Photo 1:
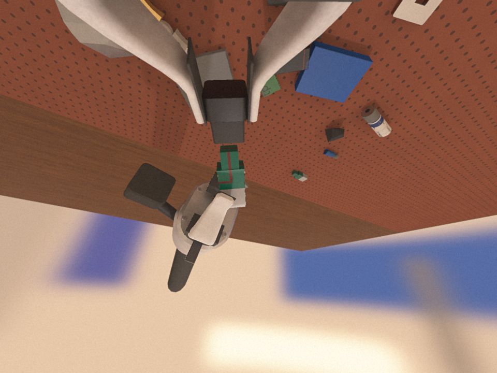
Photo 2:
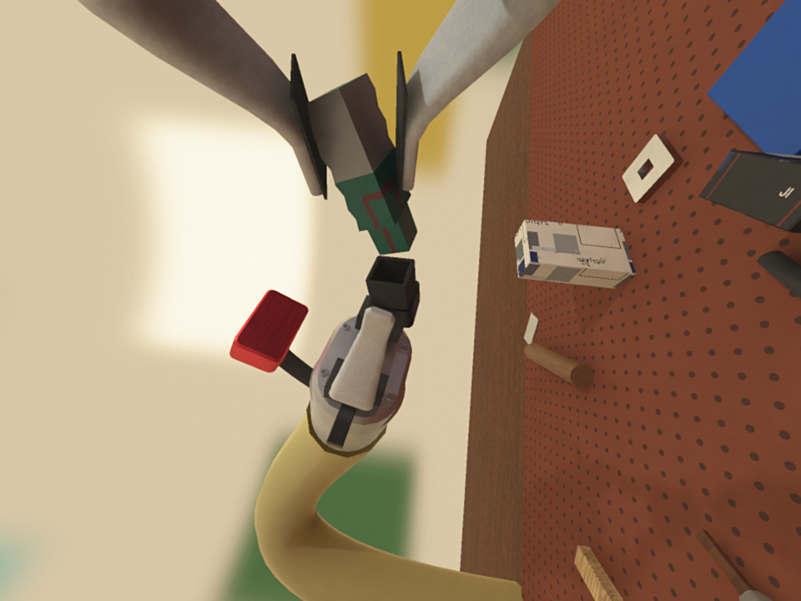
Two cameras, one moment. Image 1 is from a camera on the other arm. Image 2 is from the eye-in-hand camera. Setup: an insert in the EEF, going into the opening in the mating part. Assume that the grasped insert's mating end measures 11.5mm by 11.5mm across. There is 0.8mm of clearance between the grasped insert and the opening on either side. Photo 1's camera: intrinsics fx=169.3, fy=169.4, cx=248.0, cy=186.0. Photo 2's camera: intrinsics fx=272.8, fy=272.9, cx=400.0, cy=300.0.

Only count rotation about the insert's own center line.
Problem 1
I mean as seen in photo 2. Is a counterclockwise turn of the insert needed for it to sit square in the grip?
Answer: Yes
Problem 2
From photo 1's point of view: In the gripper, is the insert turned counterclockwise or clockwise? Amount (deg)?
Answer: Counterclockwise, 23.7°
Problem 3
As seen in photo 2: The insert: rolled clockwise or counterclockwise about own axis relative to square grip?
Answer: Clockwise
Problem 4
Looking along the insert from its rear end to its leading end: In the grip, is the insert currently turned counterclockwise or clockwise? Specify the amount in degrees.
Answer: Clockwise, 23.7°
